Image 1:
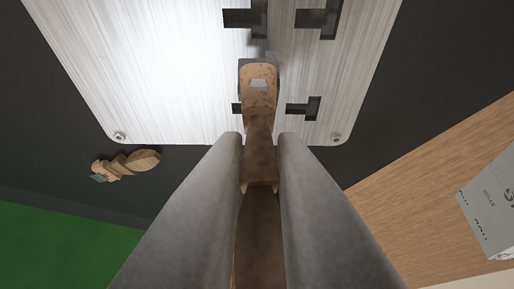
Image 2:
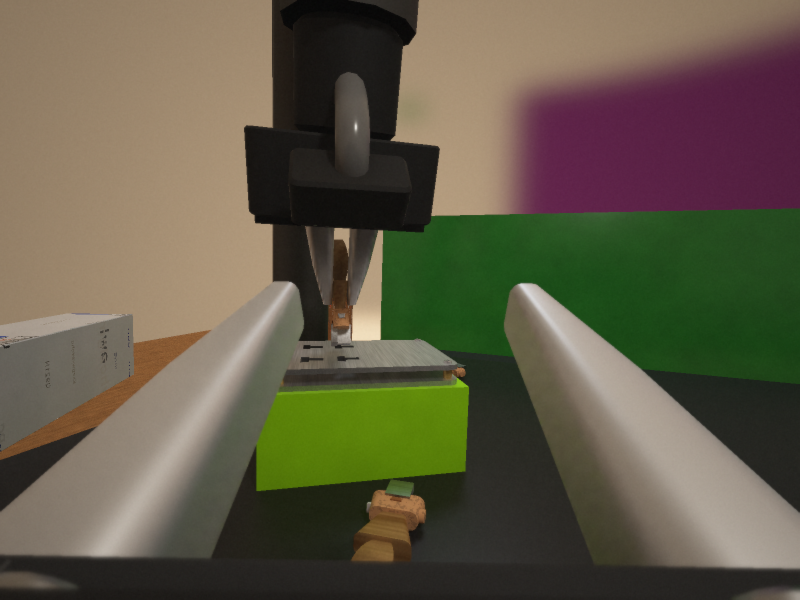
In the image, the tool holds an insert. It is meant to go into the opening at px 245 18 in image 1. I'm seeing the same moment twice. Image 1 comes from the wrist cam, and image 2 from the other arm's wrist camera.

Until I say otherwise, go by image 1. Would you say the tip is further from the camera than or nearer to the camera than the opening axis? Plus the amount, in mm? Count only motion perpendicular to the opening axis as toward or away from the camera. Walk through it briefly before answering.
Image 1: tip at (257, 62), opening at (245, 18)
Image 2: tip at (341, 344), opening at (348, 358)
Let g be the gap along the axis, d the offset away from image 1's camera, and s the offset to the right in image 1
s ≈ 4.3 mm
In image 1 it looks 11.2 mm out along the axis: 0.42 g + 0.9 d - 0.05 s = 11.2
In image 2 it looks 8.4 mm out along the axis: 0.97 g + 0.23 d = 8.4
Solving: g = 6.4 mm, d = 9.7 mm
So: 9.7 mm further

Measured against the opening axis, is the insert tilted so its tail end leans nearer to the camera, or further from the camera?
further

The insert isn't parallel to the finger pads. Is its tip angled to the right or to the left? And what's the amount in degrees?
1° left

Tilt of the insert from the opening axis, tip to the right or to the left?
left
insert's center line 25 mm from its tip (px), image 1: (258, 142)
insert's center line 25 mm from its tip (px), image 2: (339, 304)
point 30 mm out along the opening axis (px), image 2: (349, 306)
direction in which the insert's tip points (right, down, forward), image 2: [0.07, 0.96, -0.28]
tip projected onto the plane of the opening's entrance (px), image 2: (340, 354)
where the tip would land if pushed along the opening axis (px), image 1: (258, 51)
